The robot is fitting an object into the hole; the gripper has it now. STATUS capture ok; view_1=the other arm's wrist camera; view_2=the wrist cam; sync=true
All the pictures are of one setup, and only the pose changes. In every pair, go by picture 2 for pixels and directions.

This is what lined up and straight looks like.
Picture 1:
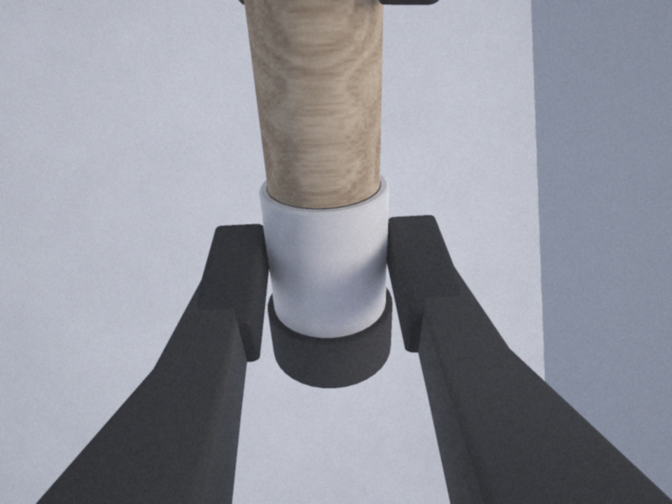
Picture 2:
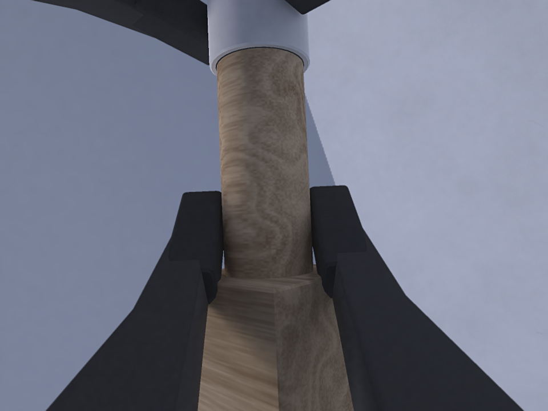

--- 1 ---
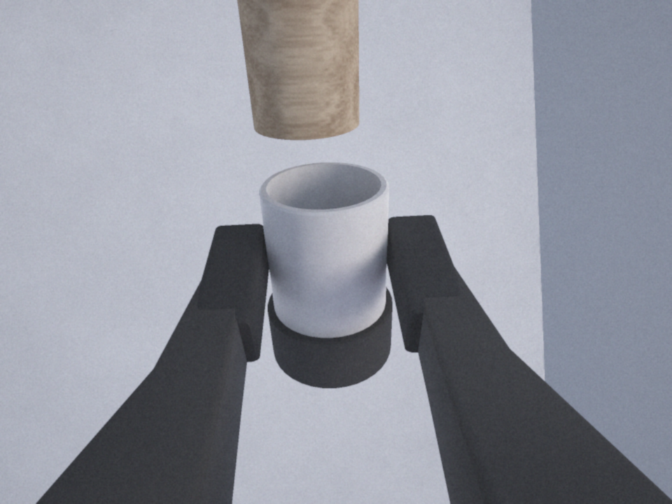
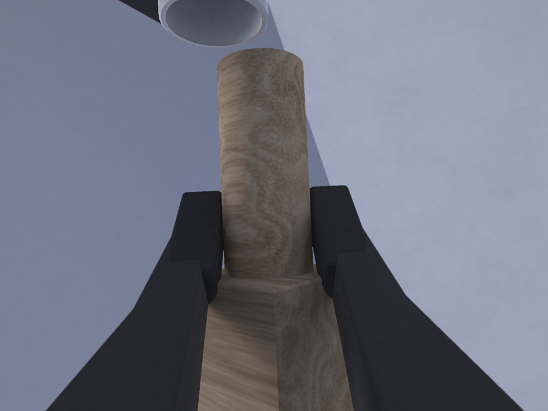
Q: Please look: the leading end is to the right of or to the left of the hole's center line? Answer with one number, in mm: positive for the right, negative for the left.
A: 9.6
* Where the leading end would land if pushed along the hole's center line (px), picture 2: (258, 35)

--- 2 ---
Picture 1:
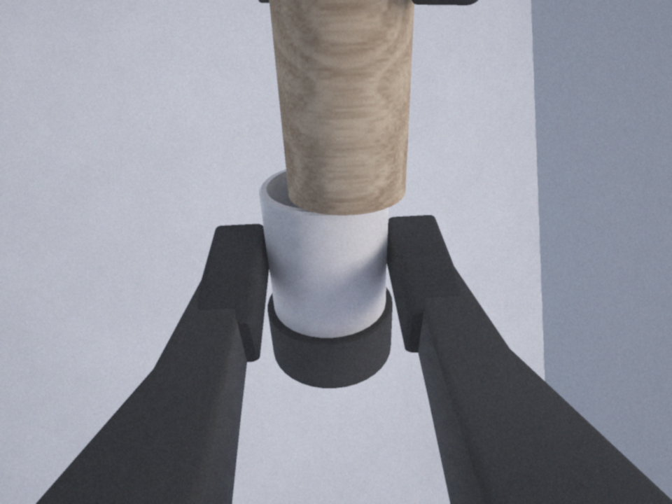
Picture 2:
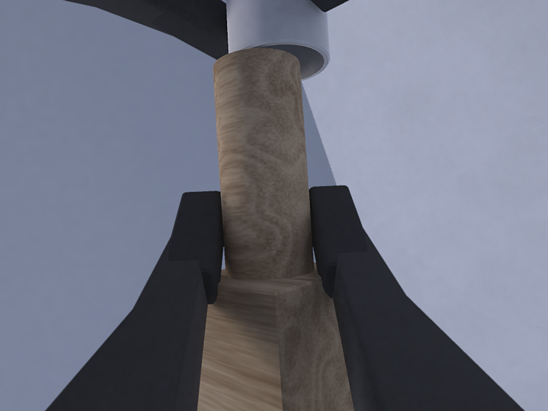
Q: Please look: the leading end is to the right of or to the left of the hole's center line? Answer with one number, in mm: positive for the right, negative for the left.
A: -5.3
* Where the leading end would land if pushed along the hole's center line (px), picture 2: (256, 67)

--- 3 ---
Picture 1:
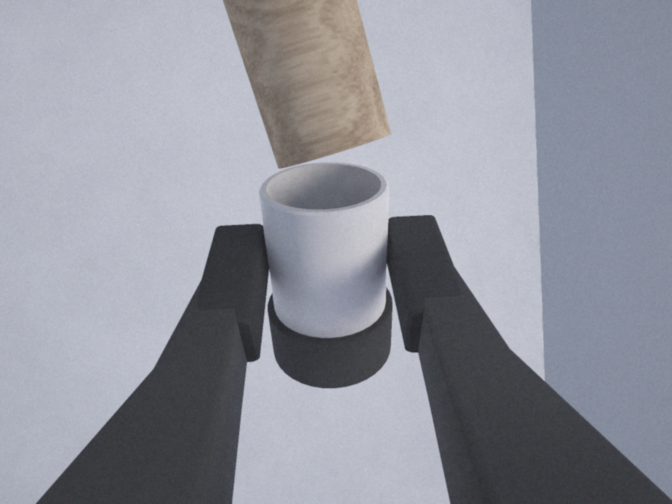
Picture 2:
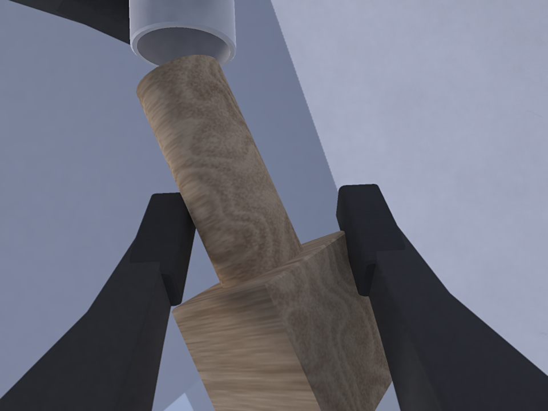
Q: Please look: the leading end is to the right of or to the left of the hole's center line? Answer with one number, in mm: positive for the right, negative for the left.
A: -1.5
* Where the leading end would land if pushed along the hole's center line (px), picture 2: (178, 54)

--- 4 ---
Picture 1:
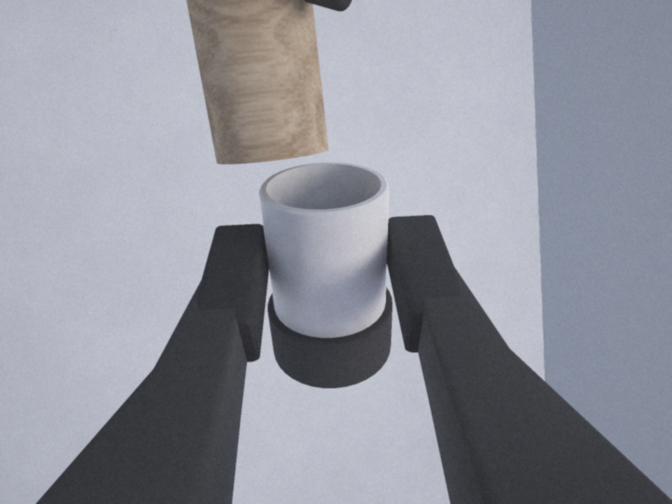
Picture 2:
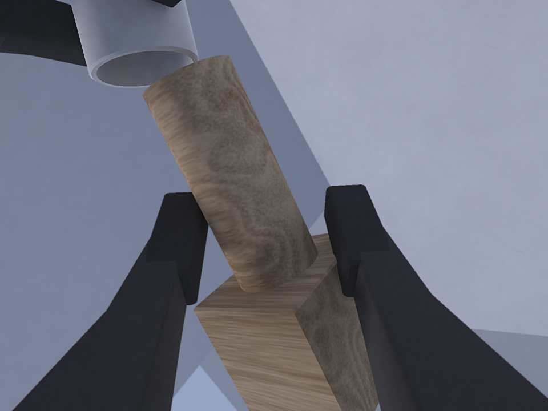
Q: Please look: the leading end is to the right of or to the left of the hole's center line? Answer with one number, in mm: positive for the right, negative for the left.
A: 7.8
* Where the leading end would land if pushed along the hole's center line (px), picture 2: (181, 56)

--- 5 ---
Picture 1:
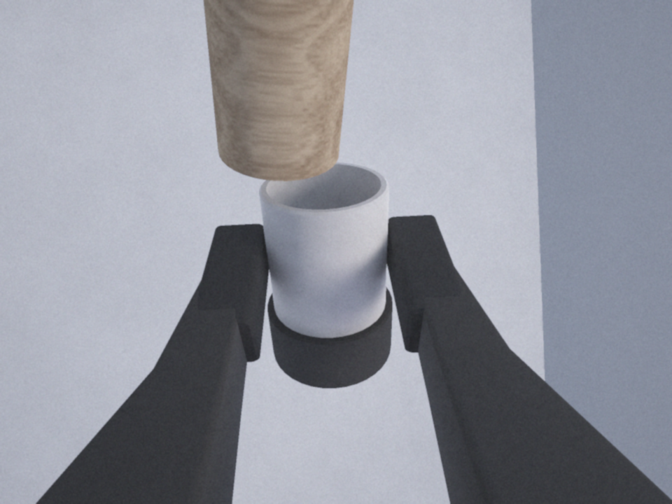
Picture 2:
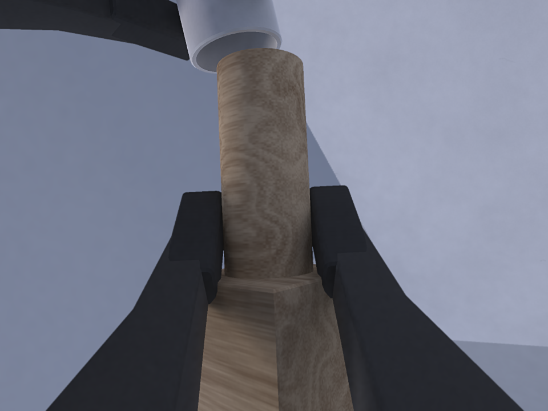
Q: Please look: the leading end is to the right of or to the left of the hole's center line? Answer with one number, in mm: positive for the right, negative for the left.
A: 4.5
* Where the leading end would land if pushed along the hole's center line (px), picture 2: (253, 39)
